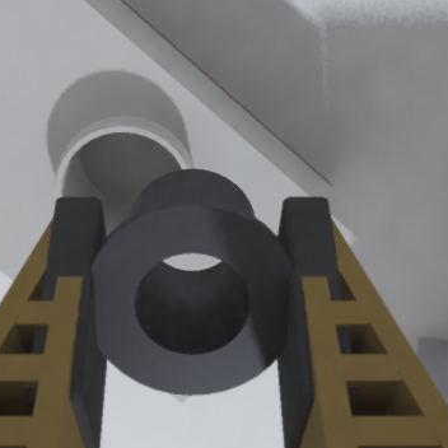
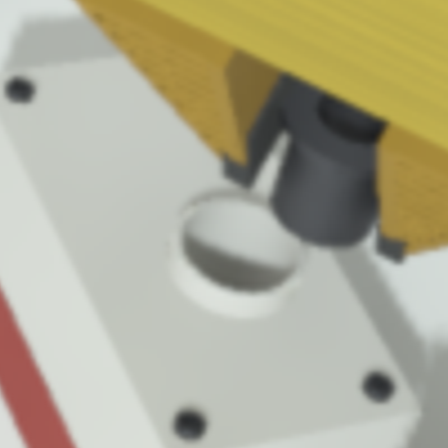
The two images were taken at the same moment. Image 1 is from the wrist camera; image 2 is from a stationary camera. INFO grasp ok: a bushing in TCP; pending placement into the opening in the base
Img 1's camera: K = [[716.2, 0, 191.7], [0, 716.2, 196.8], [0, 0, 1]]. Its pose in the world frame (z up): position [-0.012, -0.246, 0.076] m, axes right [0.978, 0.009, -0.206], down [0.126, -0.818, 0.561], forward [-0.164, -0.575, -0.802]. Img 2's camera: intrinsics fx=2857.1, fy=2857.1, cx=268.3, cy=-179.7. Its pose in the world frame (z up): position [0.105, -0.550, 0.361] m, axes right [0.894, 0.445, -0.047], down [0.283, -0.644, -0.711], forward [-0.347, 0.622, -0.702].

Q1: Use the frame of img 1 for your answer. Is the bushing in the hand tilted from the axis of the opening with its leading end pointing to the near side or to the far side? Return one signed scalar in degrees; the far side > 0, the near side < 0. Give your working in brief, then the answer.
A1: Leading end at (192,229)
20 mm back along its center line: (192,302)
If it were straight, that would be at (192,302)
The difference has a component of 0.0 px to the far side
At about 8.06 px/mm, that's 0.0 / 8.06 = 0.0 mm
Its back end leans asin(0.0 / 20) = 0° that way
Answer: 0

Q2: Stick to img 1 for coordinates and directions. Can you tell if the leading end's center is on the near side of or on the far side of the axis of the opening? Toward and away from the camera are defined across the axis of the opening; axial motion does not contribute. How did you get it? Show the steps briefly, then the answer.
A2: Img 1: leading end at (192,229), opening at (124,192)
Img 2: leading end at (322,208), opening at (239,246)
Let g be the gap along the axis, d the offset away from img 1's camera, and s the offset to the right in img 1
s ≈ 10.4 mm
In img 1 it looks 2.6 mm out along the axis: 0.37 g + 0.92 d - 0.12 s = 2.6
In img 2 it looks 9.9 mm out along the axis: 0.72 g - 0.66 d - 0.22 s = 9.9
Solving: g = 15.2 mm, d = -1.9 mm
Answer: near side

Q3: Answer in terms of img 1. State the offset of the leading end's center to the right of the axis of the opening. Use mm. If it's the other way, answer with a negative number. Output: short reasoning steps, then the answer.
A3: Leading end at (192,229), opening at (124,192)
Gap along the axis ≈ 15.2 mm
Pushed straight in, it lands at (192,189)
Its miss has a component of 66.9 px right
Scale that way ≈ 6.45 px/mm
Offset = 66.9 / 6.45 = 10.4 mm
Answer: 10.4
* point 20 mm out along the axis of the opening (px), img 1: (110,247)
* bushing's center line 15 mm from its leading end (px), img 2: (346,141)
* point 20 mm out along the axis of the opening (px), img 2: (269,159)
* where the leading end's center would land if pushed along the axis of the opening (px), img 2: (299,274)
